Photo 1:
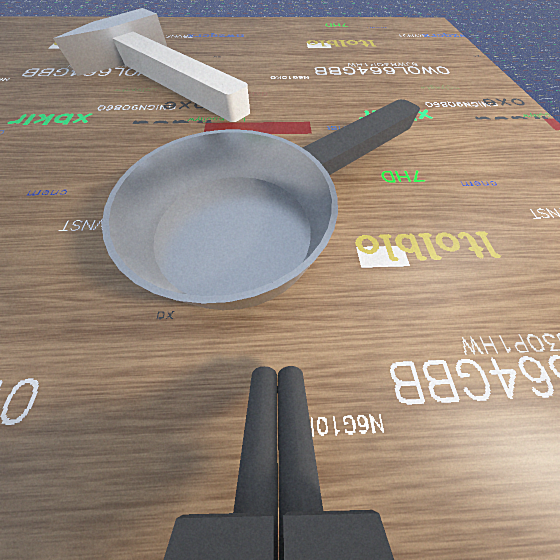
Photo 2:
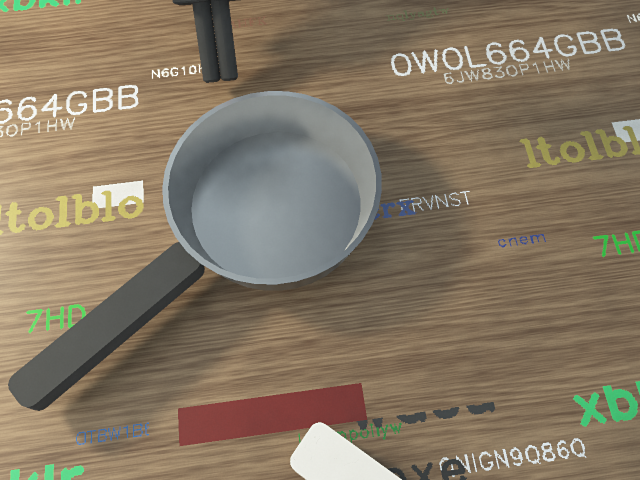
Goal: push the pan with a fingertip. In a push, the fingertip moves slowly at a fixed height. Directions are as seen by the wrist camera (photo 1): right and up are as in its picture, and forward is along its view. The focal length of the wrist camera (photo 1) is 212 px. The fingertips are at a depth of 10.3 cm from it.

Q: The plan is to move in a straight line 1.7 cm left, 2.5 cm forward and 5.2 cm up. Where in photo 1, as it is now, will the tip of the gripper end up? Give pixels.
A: (250, 270)

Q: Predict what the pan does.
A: It slides along with almost no turn.

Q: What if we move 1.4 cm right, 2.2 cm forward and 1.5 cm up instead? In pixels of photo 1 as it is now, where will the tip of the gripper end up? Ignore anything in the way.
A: (300, 331)
